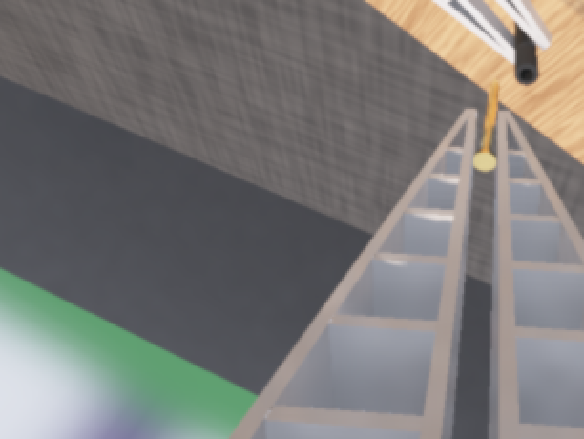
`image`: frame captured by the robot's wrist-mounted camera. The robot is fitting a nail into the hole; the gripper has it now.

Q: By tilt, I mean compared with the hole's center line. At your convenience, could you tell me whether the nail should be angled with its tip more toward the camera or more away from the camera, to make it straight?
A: Away

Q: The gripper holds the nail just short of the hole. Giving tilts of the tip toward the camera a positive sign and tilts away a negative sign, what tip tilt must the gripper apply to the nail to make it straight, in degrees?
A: -7°

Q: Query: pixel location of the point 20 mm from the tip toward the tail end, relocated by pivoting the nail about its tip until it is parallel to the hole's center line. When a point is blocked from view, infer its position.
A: (494, 119)

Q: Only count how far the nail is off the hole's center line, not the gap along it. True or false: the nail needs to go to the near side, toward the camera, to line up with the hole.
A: False

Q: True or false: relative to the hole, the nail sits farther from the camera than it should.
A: False

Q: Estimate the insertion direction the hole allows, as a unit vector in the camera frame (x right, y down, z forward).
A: [0.08, -0.54, 0.84]

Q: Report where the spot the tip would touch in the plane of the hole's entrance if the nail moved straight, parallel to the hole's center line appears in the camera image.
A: (496, 69)

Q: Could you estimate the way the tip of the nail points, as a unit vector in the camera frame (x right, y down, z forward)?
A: [0.13, -0.64, 0.76]

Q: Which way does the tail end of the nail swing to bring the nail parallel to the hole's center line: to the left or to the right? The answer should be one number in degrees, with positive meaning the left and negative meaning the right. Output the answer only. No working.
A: -4

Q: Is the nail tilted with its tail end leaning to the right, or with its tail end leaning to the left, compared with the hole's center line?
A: left

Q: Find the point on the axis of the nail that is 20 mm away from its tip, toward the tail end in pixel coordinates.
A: (488, 129)

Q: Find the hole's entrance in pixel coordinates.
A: (526, 74)
